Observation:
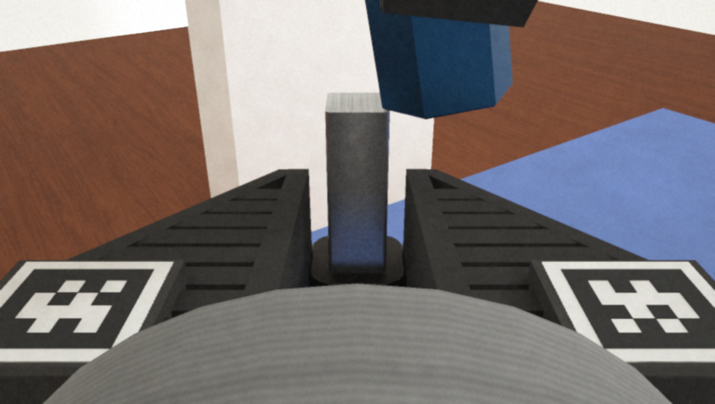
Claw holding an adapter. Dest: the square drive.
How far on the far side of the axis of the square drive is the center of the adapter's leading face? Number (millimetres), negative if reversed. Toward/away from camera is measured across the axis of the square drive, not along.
-2
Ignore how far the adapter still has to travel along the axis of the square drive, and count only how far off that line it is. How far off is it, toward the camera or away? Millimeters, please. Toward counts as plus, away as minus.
+2 mm
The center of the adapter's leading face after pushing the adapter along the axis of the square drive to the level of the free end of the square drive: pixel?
(446, 108)
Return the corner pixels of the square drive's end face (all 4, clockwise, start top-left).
(327, 92), (387, 92), (390, 112), (324, 112)
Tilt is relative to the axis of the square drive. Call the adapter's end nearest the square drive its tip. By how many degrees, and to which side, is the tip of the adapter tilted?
10° to the right
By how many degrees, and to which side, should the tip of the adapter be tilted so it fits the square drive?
10° to the left
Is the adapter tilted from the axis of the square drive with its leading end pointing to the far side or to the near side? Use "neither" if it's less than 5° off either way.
neither
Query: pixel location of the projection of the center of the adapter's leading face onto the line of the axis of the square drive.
(357, 91)
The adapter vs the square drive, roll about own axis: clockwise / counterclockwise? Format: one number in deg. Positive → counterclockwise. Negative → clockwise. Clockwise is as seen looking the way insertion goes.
-26
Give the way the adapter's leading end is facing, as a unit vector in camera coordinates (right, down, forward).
[0.17, 0.89, 0.42]
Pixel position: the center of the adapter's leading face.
(447, 97)
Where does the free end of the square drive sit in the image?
(357, 102)
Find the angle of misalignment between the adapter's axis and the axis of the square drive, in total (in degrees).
10°
